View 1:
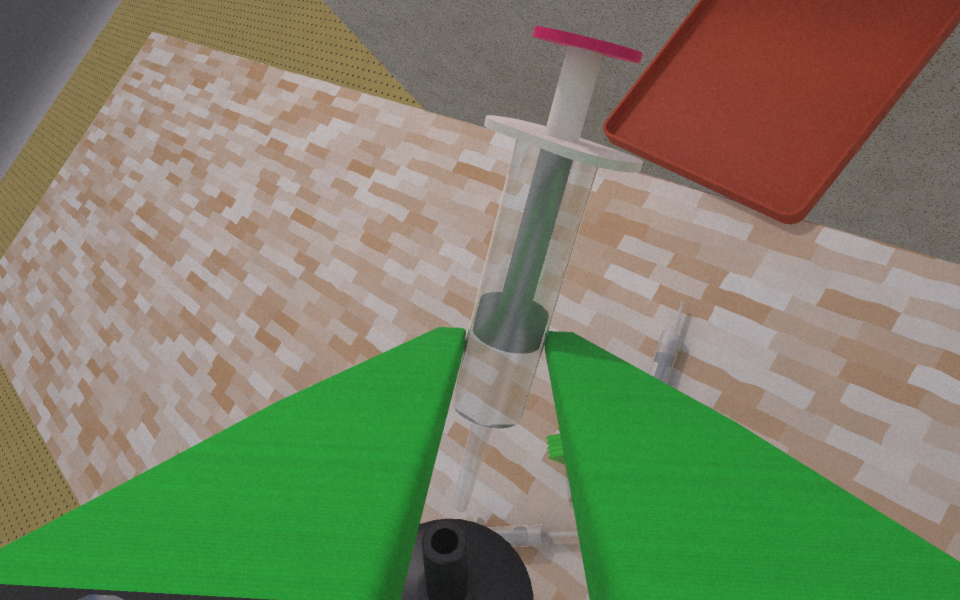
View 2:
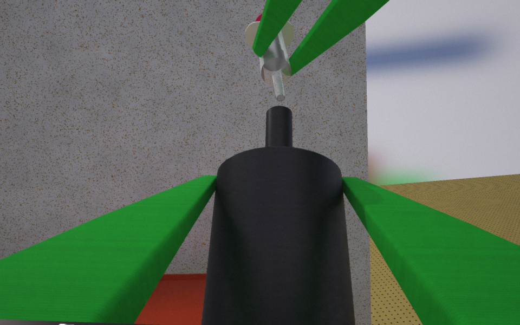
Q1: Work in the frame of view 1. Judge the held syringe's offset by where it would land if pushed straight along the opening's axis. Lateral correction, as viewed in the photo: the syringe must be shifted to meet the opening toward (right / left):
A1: Left

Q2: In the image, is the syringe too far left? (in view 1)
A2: No

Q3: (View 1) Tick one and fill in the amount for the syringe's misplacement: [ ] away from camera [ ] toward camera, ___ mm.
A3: Away from camera, 1.9 mm

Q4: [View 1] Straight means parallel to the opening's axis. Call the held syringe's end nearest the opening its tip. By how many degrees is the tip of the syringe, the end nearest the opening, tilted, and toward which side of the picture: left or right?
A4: 14° to the left

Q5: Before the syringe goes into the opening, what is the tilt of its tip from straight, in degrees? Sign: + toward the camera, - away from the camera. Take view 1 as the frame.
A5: +18°

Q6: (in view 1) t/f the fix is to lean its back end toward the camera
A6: true
